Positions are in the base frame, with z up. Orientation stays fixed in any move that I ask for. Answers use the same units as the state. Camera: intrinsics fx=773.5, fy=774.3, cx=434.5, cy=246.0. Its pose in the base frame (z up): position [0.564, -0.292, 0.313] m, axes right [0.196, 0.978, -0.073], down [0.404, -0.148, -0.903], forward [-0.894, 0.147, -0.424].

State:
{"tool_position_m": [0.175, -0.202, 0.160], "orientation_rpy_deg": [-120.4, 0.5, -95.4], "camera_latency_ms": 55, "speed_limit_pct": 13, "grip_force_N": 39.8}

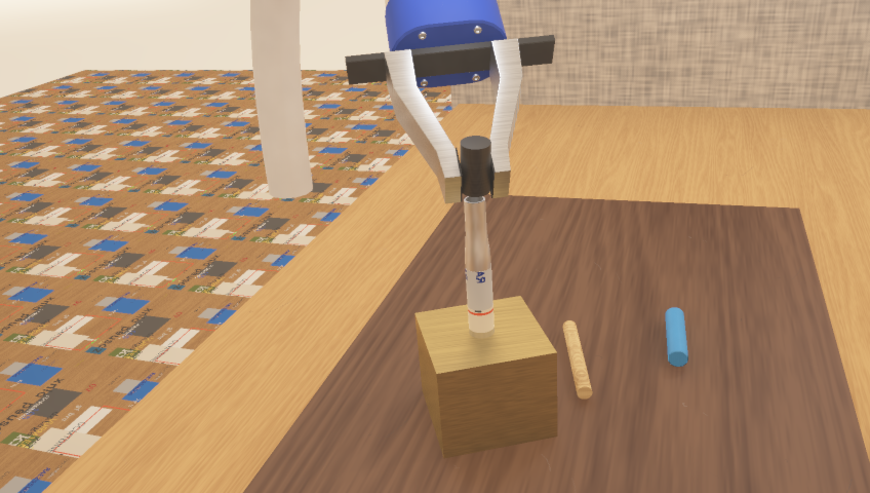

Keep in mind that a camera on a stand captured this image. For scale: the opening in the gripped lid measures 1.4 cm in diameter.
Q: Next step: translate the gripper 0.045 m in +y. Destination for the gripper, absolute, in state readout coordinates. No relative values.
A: [0.175, -0.157, 0.160]
